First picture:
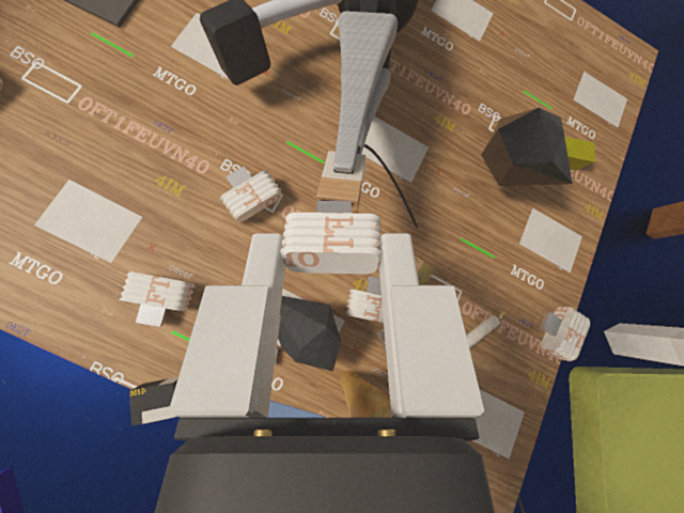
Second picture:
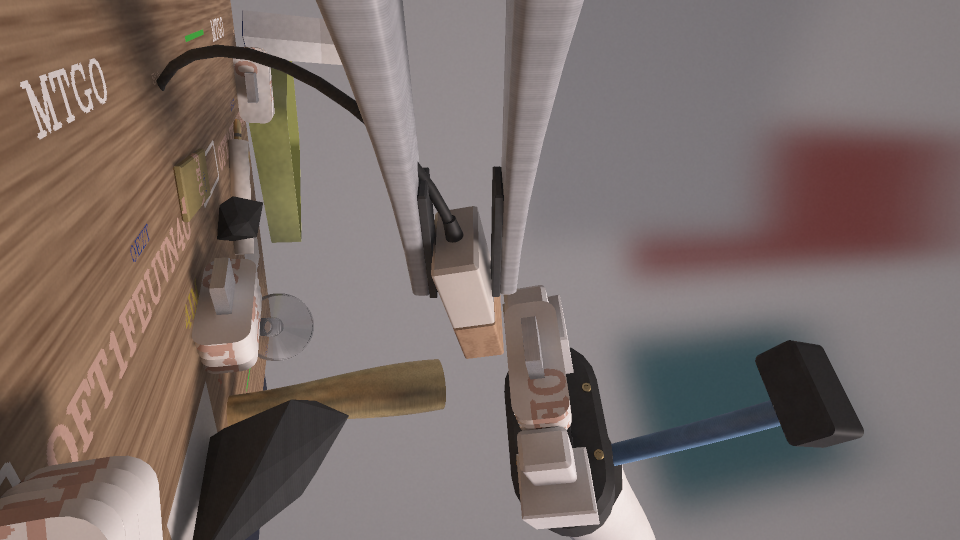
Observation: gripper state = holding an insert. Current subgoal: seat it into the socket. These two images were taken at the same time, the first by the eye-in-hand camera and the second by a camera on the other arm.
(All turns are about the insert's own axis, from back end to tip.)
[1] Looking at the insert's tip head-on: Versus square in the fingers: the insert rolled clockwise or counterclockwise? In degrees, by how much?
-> 0°
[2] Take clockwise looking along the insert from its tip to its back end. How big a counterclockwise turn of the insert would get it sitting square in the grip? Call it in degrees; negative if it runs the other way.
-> 0
